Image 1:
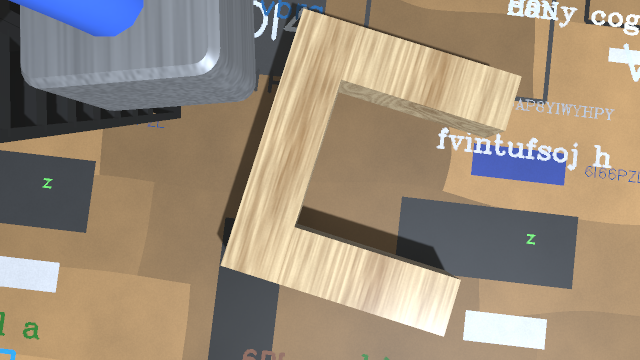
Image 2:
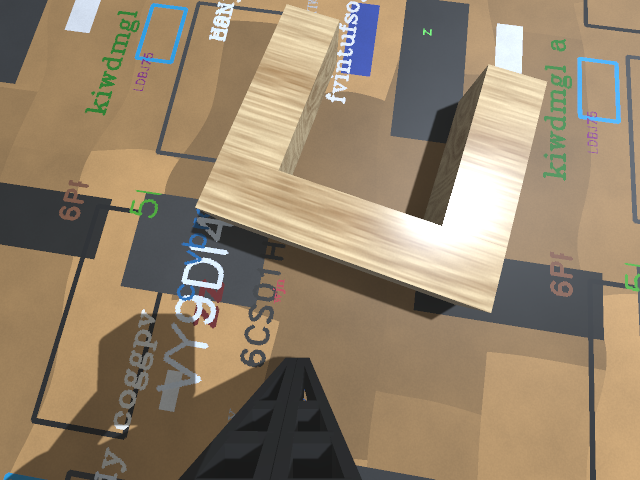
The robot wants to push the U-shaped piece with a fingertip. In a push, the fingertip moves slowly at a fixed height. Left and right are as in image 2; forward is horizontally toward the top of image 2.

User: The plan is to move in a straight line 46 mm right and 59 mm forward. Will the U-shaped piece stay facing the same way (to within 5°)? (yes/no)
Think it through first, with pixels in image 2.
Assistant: The push goes from (297, 367) to (400, 228).
In image 2, it goes mostly up.
The center of mass is at (365, 174).
The push's line passes right of the center of mass.
Pushing up, right of the center of mass, turns it counterclockwise.
Answer: no

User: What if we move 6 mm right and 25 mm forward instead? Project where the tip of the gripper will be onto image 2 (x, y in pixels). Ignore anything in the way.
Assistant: (311, 305)

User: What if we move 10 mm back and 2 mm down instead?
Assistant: (298, 391)

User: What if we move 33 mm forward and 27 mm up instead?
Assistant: (290, 290)
